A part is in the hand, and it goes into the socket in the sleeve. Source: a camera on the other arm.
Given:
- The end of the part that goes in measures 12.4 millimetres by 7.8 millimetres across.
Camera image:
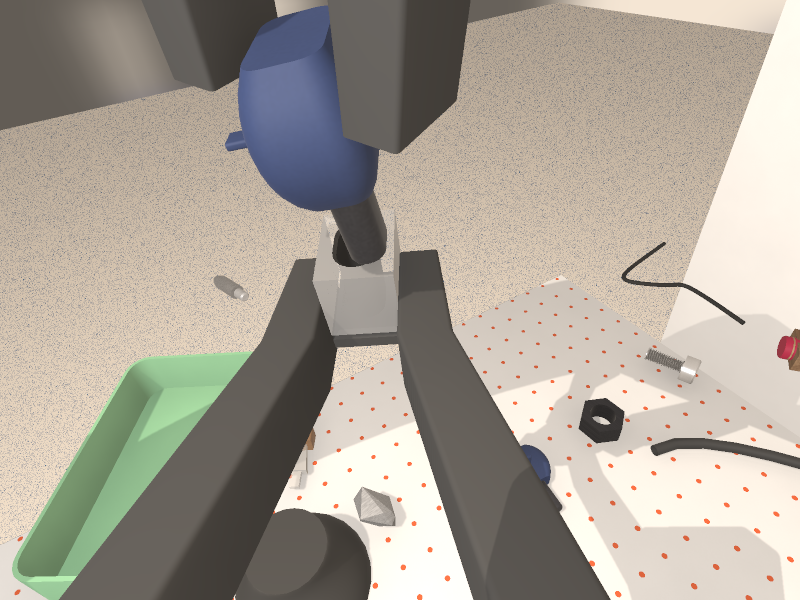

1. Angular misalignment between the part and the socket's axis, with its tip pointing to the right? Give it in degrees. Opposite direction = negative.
7.4
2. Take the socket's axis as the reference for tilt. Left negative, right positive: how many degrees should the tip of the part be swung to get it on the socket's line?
-7.4°
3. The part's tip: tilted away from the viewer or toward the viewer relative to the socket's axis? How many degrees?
1.9 degrees toward
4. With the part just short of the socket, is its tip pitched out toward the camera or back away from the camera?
Out toward the camera
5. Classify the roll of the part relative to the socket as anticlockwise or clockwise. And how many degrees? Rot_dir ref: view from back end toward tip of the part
0.6 degrees clockwise
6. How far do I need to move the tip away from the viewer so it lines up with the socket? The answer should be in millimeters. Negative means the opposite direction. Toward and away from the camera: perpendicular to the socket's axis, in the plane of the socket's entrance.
3
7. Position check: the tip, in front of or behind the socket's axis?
In front
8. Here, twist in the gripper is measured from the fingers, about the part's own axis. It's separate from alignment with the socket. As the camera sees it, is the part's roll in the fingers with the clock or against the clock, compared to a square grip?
against the clock
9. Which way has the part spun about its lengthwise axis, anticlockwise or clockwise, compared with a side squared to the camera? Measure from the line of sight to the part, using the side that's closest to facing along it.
Clockwise
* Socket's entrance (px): (356, 243)
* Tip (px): (369, 244)
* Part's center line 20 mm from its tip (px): (338, 164)
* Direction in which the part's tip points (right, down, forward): [0.22, 0.64, 0.74]
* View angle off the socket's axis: 48.8 degrees
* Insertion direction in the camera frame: [0.09, 0.65, 0.76]
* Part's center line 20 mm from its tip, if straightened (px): (353, 162)
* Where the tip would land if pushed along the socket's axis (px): (371, 250)
